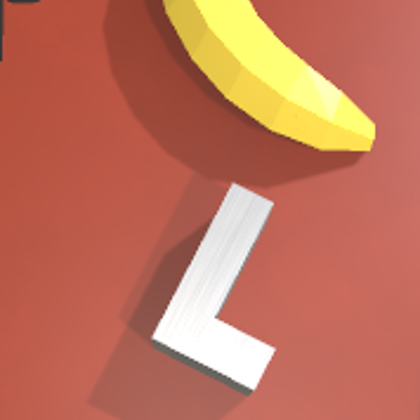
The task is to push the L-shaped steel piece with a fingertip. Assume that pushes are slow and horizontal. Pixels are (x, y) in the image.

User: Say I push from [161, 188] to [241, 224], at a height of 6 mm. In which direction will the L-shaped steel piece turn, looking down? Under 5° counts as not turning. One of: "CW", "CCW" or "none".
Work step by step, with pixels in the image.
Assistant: In the image, it goes mostly right.
The center of mass is at [217, 300]. Projected to the push's height, it's at [216, 304].
The push's line passes above the center of mass.
Pushing right, above the center of mass, turns it clockwise.
Answer: CW
